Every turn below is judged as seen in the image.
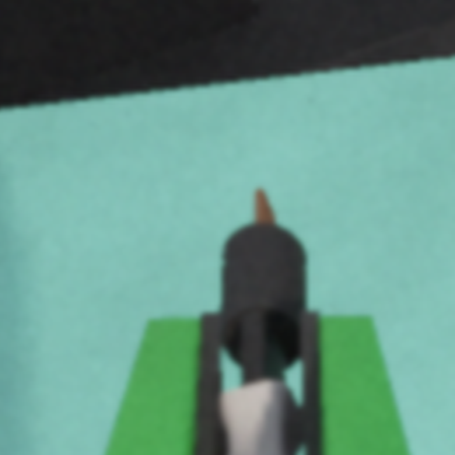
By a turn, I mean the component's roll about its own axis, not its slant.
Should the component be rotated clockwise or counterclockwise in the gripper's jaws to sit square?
clockwise
